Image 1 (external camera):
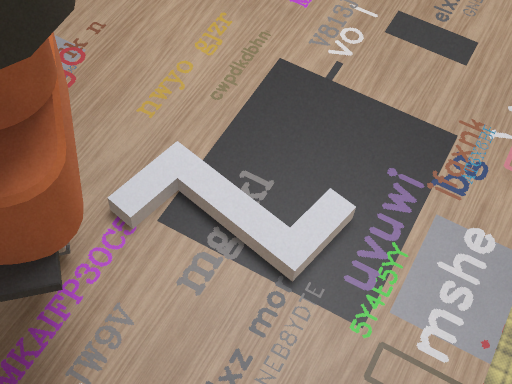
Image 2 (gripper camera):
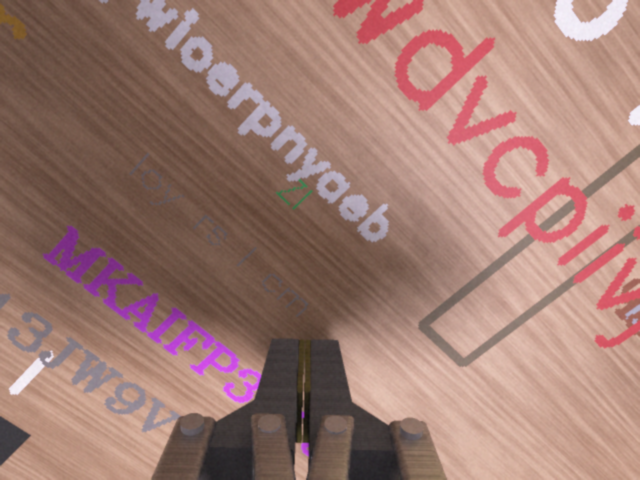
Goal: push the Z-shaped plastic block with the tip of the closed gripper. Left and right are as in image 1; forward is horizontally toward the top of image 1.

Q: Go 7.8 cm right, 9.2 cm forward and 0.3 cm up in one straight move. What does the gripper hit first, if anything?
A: The Z-shaped plastic block
